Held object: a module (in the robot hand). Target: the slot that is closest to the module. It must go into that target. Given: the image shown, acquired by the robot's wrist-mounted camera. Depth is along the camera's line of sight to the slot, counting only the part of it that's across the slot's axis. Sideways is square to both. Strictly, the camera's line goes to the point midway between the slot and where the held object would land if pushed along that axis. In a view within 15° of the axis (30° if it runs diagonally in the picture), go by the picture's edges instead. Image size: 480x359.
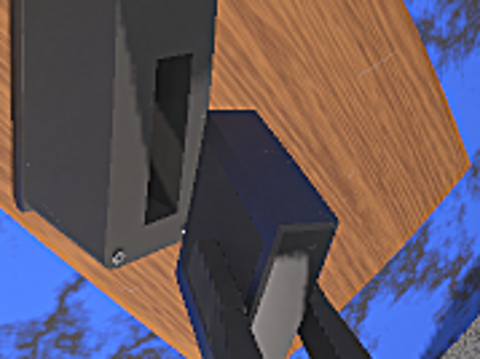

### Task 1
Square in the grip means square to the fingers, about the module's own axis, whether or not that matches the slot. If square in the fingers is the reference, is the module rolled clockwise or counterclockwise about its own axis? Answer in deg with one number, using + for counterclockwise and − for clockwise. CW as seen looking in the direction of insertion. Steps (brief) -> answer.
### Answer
Across its leading end, its midline runs from [192, 197] to [232, 196]
Square in the fingers, that would run from [192, 197] to [232, 196]
So it's rolled about 0°
So: 0

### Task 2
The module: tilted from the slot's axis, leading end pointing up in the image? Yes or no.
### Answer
yes

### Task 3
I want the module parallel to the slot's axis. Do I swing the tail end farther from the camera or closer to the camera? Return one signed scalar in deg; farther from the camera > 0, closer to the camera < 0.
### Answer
+22

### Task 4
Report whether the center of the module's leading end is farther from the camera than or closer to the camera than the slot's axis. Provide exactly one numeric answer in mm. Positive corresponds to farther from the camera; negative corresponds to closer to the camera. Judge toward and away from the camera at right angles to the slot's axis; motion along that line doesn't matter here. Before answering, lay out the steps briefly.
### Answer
Leading end at [212, 196], slot at [168, 142]
Gap along the axis ≈ 29.2 mm
Pushed straight in, it lands at [148, 162]
Its miss has a component of 9.4 px closer to the camera
Scale that way ≈ 1.95 px/mm
Offset = 9.4 / 1.95 = 4.8 mm
So: -4.8
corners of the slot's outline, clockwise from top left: [156, 59], [192, 52], [177, 212], [143, 226]
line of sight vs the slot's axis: 50°
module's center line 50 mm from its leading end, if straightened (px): [352, 271]
